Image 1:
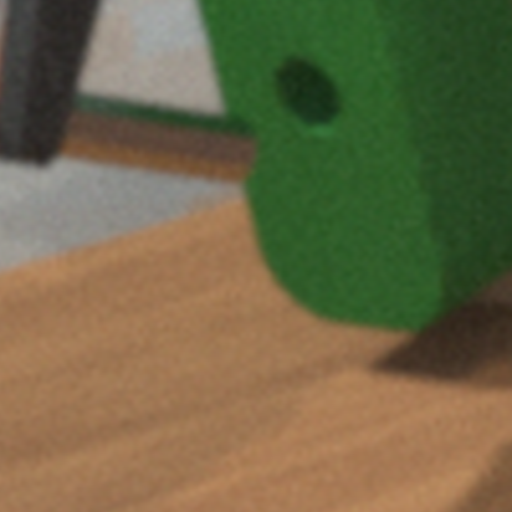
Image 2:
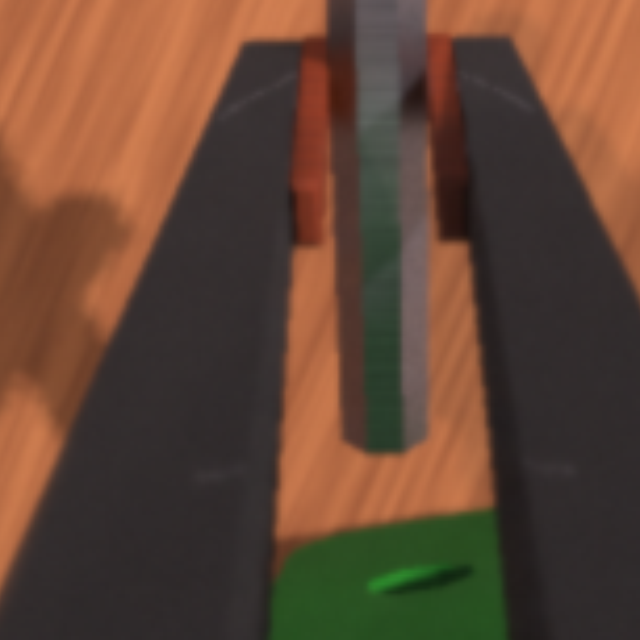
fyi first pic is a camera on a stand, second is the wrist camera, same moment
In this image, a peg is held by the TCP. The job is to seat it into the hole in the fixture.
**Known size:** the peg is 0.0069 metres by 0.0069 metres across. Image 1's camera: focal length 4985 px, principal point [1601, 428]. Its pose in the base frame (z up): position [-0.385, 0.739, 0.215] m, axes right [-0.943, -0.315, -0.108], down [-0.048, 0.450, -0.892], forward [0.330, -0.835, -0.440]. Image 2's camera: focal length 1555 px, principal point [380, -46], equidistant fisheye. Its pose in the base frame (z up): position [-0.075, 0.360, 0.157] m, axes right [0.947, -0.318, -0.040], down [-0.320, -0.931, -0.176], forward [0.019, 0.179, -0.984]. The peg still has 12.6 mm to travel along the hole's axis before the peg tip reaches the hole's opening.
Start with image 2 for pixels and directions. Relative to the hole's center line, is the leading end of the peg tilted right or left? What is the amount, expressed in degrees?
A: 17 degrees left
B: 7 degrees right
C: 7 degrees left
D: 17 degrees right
C

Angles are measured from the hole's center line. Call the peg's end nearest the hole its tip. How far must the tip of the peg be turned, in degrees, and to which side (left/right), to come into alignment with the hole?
7 degrees, right

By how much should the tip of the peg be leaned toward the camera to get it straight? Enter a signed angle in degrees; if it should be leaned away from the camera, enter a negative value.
30°

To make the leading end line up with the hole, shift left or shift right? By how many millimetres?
Right, 1 mm
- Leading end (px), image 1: [234, 150]
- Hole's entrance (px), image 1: [307, 94]
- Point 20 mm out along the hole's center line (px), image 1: [177, 171]
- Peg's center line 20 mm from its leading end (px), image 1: [71, 124]
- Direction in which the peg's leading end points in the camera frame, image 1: [0.58, 0.08, 0.81]
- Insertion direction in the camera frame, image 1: [0.46, -0.44, 0.77]
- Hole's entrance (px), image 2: [420, 578]
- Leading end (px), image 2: [384, 428]
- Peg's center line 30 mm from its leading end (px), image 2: [377, 90]
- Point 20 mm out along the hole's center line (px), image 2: [378, 338]
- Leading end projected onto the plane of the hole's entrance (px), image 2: [411, 577]
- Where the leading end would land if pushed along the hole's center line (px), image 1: [315, 102]
